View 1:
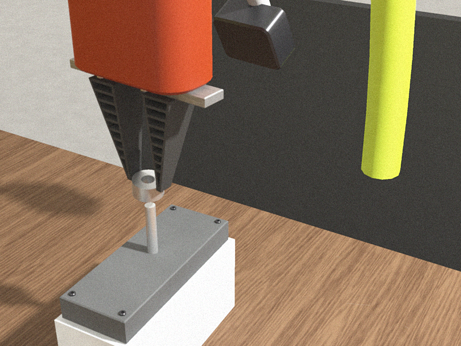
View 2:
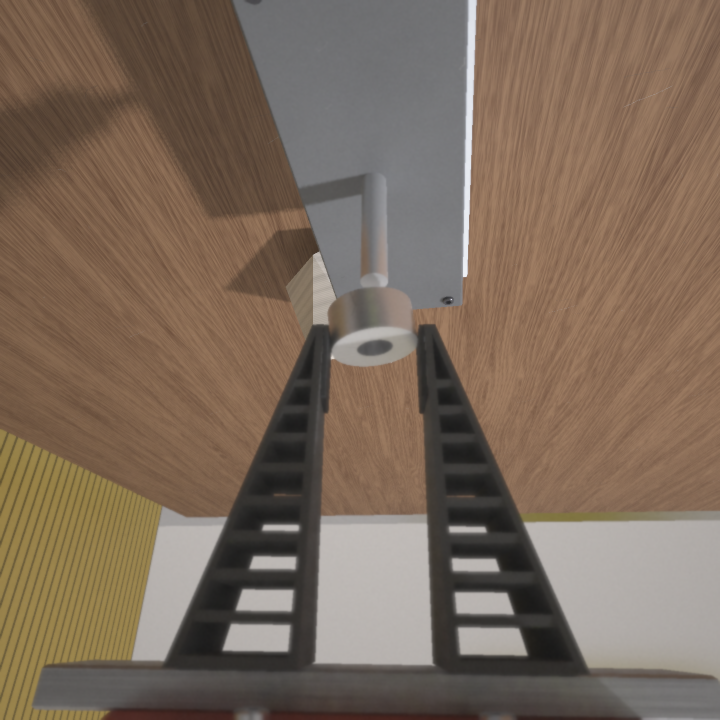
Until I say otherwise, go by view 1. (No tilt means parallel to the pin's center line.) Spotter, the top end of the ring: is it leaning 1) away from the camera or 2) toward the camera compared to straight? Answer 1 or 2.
2
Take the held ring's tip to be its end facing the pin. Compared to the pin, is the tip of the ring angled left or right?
Left.
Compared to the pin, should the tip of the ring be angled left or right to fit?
Right.
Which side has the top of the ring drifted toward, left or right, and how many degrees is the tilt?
Right, 2°
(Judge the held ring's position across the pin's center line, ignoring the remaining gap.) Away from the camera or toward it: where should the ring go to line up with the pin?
Toward it
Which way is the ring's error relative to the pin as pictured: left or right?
Left
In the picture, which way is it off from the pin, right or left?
left
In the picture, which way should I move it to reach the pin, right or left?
right
